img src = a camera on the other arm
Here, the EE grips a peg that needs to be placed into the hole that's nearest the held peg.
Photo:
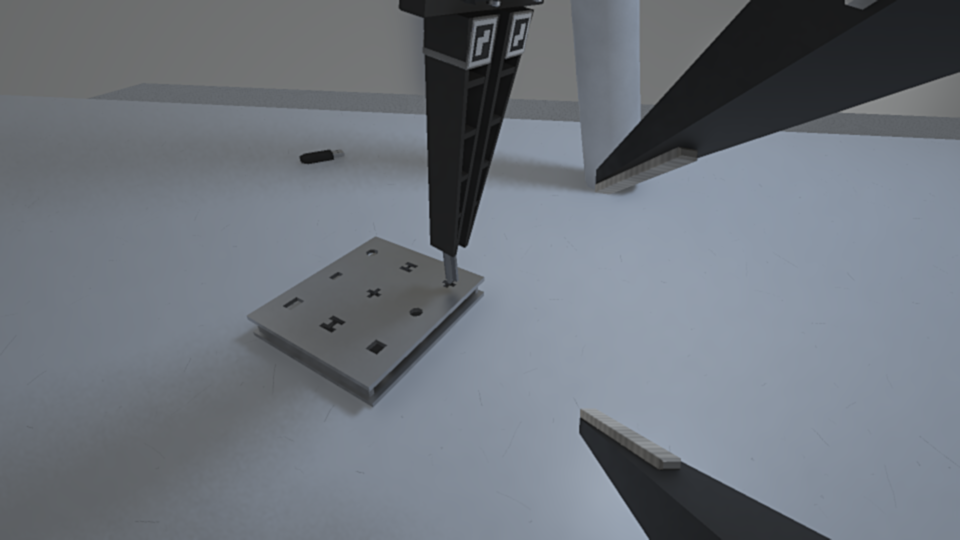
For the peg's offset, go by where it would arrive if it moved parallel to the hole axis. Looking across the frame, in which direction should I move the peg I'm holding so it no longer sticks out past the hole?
To the left.

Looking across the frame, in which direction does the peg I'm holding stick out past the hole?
To the right.

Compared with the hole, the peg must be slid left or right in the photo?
Left

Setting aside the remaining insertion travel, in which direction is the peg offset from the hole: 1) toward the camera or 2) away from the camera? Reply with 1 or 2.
1
